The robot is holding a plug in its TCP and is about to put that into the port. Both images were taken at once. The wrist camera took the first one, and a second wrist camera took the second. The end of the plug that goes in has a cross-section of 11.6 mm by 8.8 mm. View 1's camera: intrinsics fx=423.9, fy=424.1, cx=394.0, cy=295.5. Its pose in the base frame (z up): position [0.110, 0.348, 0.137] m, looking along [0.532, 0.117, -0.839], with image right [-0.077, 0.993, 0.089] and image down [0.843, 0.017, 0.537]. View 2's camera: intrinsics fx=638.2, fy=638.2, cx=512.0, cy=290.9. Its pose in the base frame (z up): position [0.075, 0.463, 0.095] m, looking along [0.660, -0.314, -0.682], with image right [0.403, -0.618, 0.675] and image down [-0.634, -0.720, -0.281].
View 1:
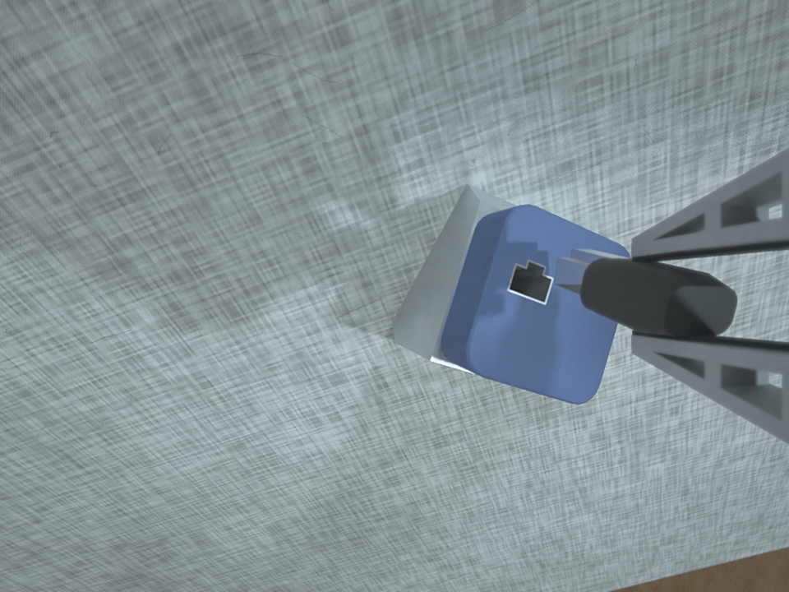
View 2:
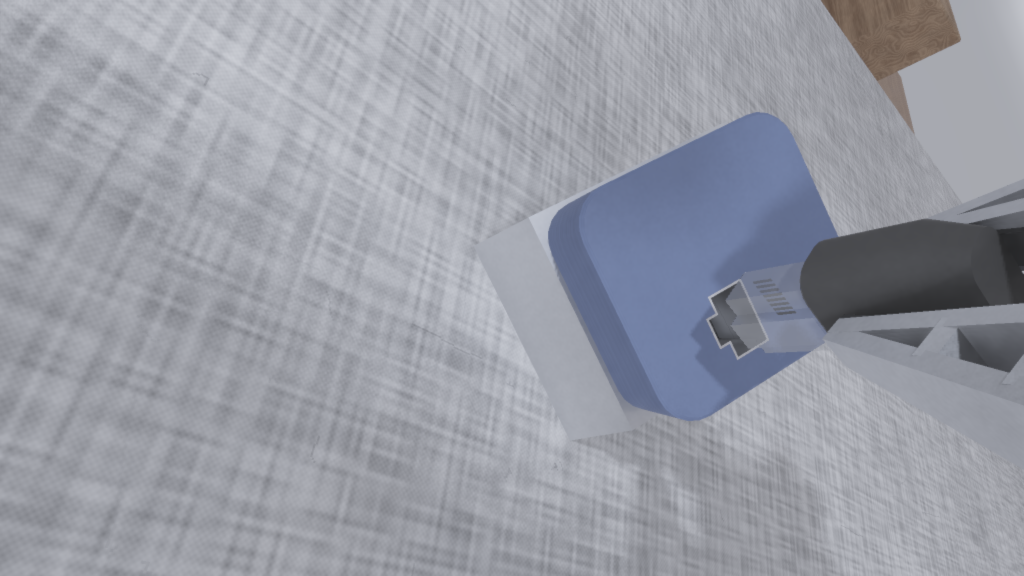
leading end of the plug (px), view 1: (576, 271)
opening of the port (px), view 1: (530, 284)
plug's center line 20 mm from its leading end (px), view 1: (635, 290)
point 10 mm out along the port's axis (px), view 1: (555, 285)
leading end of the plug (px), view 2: (753, 312)
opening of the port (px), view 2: (738, 318)
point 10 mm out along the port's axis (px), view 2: (775, 318)
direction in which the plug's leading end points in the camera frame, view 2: [-0.47, 0.12, 0.87]
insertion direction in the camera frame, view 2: [-0.26, 0.06, 0.96]
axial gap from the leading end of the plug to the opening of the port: 0.0121 m
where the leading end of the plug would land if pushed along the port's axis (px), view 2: (711, 314)
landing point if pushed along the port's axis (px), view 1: (545, 271)

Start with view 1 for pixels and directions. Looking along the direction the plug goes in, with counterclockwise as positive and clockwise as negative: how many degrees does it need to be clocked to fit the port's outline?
-17.8°

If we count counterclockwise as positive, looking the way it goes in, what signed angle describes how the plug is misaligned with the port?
17.8°

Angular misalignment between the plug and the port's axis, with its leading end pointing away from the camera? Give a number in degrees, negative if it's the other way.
6.5

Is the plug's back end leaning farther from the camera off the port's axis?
no

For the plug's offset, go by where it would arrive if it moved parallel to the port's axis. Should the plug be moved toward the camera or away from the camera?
toward the camera

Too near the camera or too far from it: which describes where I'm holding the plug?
Too far from it.

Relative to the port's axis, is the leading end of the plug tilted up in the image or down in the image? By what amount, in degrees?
11.7° up

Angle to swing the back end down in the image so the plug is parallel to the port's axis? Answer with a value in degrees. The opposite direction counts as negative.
-11.7

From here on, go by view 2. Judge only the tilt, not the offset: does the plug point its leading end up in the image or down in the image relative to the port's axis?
down
